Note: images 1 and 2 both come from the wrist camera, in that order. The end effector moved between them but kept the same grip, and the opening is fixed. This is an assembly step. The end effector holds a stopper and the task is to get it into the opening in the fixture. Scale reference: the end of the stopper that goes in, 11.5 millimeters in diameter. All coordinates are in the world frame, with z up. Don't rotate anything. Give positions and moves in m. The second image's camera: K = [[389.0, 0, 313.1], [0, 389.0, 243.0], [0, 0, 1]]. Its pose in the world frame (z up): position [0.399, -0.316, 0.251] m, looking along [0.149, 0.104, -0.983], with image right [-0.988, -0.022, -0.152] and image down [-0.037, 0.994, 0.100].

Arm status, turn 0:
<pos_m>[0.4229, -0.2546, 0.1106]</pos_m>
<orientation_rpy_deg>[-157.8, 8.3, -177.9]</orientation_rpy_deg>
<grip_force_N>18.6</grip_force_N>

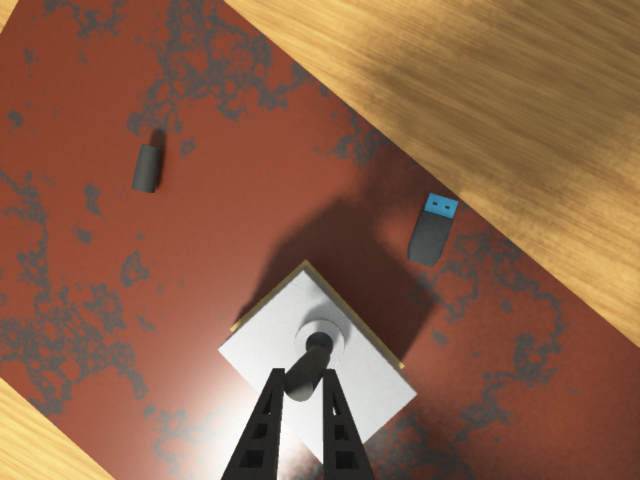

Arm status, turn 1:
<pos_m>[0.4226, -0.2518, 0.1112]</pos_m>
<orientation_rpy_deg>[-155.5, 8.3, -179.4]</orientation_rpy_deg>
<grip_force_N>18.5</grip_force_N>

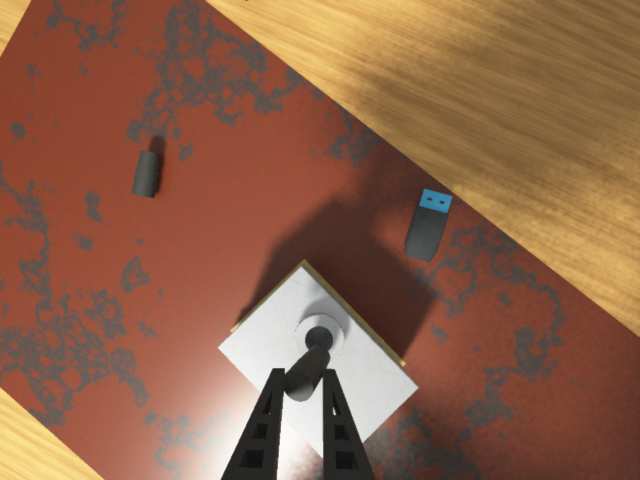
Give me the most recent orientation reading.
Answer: [-155.5, 8.3, -179.4]
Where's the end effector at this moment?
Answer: [0.4226, -0.2518, 0.1112]
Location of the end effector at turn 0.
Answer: [0.4229, -0.2546, 0.1106]
